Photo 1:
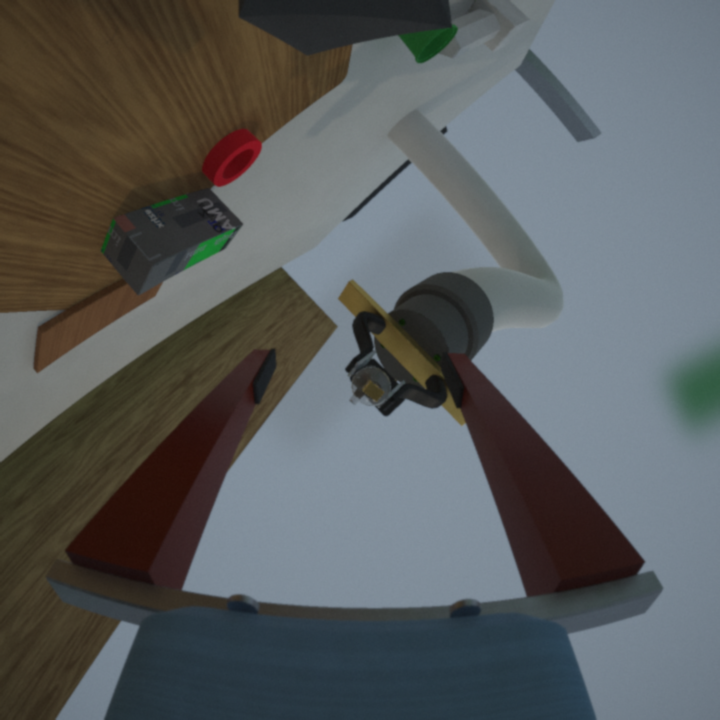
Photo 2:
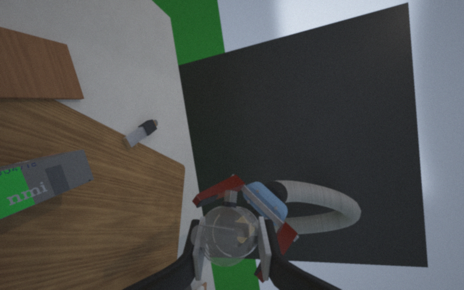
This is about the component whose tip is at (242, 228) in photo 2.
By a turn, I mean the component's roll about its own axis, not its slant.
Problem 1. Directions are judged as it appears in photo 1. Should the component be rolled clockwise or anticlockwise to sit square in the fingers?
Clockwise
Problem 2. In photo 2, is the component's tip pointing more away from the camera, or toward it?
Away
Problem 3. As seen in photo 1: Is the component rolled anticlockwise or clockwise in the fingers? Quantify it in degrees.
6 degrees anticlockwise
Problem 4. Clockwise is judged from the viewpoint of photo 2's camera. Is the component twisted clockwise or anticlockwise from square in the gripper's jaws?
Clockwise
